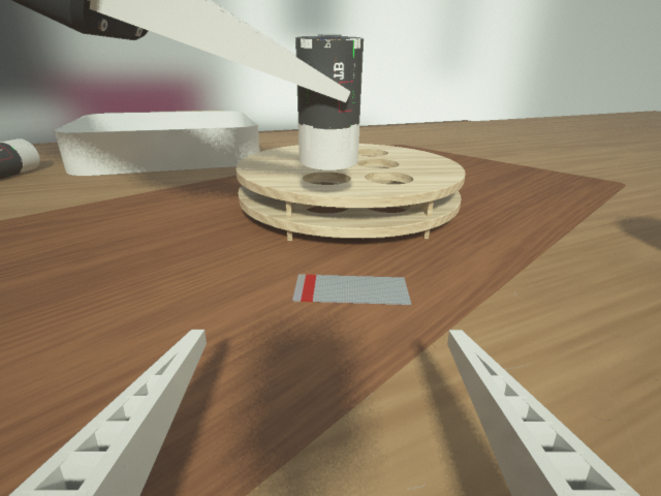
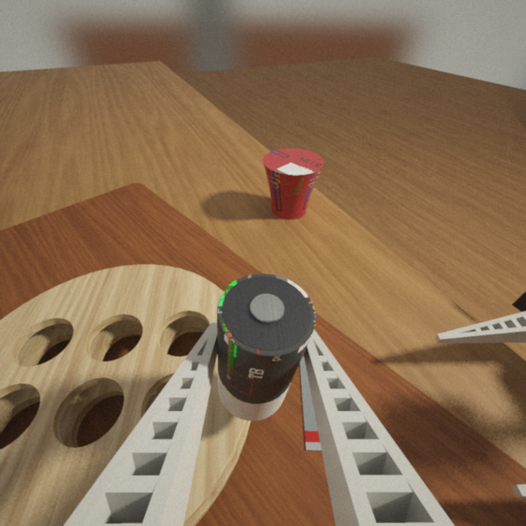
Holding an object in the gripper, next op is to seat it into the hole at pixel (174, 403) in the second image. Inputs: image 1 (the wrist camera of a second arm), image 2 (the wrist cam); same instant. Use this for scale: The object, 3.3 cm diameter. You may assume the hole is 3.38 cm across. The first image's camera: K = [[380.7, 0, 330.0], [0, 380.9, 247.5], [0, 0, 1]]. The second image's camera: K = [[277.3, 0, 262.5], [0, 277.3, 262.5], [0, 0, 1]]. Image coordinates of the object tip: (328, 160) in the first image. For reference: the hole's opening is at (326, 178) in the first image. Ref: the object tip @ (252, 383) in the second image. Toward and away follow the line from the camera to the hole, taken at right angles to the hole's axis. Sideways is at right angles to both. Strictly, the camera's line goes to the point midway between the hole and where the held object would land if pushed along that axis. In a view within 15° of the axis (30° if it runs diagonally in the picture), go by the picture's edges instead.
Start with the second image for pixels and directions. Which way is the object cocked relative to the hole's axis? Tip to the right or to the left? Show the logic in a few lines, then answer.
Tip at (252, 383)
50 mm back along its center line: (263, 327)
If it were straight, that would be at (249, 326)
The difference has a component of 12.3 px to the right
At about 2.73 px/mm, that's 12.3 / 2.73 = 4.5 mm
Its tail end leans asin(4.5 / 50) = 5° that way, so its tip points to the left
Final answer: left
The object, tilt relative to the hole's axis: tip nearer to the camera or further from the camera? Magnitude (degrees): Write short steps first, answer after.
Tip at (252, 383)
50 mm back along its center line: (263, 327)
If it were straight, that would be at (249, 326)
The difference has a component of 5.2 px nearer to the camera
At about 2.46 px/mm, that's 5.2 / 2.46 = 2.1 mm
Its tail end leans asin(2.1 / 50) = 2° that way, so its tip points further from the camera
Final answer: 2° further
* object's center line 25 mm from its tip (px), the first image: (329, 114)
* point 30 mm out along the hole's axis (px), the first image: (326, 133)
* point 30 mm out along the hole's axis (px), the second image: (160, 379)
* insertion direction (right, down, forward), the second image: [-0.01, 0.71, 0.70]
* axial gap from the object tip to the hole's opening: 21.2 mm
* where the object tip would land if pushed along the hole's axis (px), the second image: (252, 399)
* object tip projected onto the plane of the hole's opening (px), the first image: (328, 196)
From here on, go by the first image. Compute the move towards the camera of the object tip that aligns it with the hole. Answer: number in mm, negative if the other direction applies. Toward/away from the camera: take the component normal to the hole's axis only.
-42.0
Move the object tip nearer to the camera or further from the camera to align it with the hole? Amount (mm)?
42.0 mm further
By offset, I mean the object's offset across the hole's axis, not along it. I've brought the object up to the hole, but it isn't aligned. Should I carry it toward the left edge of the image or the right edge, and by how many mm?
The left edge, 1.2 mm
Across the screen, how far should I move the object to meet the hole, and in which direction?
1.2 mm to the left
